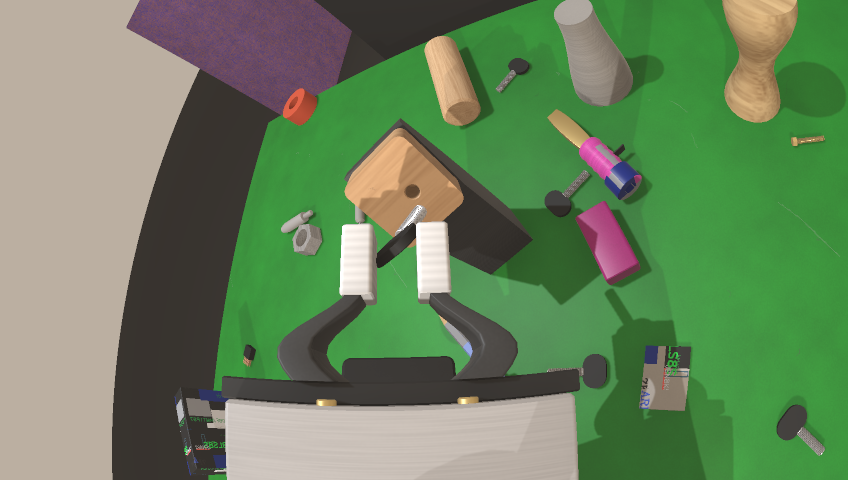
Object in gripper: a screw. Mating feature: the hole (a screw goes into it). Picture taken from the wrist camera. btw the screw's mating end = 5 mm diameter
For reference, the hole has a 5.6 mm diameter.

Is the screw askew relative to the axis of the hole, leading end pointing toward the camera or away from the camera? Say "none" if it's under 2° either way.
none

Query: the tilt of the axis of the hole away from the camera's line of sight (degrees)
20.6°

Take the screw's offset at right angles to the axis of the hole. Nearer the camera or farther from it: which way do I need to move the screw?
Nearer the camera.

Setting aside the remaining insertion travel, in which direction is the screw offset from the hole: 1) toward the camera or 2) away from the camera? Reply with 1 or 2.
2

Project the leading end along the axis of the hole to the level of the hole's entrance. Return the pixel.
x=419, y=198

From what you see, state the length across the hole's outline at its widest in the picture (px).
15 px

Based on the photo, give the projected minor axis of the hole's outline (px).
14 px

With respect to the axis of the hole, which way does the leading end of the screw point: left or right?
right

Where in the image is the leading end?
x=420, y=211

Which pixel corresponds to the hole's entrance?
x=412, y=192

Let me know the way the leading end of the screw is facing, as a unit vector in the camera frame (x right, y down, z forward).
[0.28, -0.47, 0.84]

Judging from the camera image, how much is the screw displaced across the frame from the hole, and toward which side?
2.5 mm toward the right

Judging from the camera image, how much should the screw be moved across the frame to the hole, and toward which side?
2.5 mm toward the left

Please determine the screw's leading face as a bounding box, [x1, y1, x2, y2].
[414, 204, 426, 217]

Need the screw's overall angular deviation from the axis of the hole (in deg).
18.6°
